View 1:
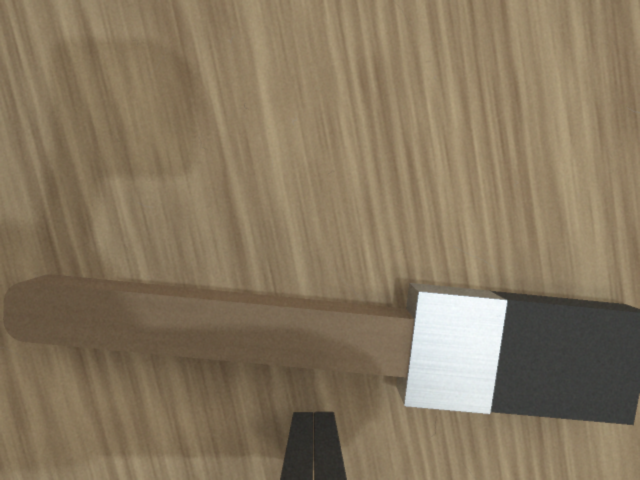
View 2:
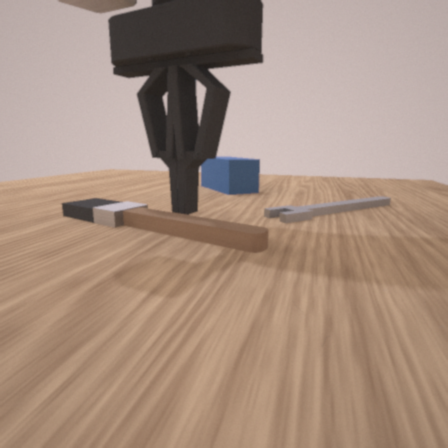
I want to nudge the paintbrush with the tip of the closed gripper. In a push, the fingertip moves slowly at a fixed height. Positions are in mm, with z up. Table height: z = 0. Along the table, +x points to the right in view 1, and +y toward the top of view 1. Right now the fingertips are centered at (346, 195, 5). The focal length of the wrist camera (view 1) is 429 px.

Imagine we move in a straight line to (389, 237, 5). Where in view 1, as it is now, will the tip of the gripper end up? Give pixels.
(452, 314)

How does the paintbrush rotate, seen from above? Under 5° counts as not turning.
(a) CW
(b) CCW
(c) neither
b

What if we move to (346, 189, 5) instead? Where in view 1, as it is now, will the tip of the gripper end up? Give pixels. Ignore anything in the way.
(313, 460)

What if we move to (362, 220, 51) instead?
(390, 456)

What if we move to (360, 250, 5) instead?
(359, 275)

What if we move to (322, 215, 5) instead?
(236, 385)
